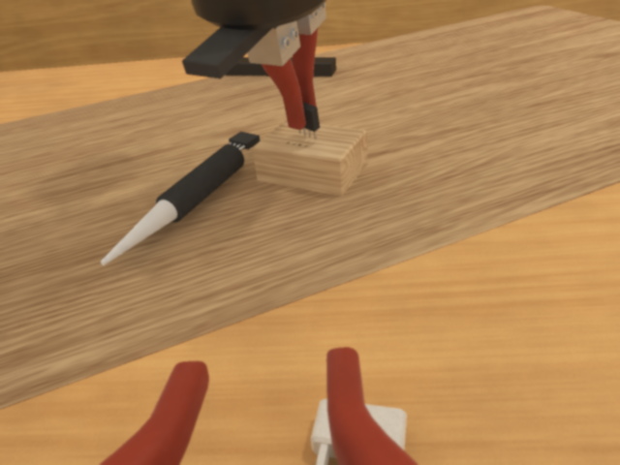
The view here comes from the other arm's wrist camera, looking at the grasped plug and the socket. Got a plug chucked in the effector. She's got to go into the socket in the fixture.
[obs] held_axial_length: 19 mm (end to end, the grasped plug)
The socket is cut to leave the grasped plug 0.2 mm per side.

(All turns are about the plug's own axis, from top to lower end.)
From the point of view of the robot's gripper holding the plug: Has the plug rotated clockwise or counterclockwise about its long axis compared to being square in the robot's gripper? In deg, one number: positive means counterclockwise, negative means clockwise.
-14.9
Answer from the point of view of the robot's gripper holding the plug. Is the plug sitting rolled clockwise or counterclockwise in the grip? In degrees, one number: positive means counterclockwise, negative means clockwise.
-14.9
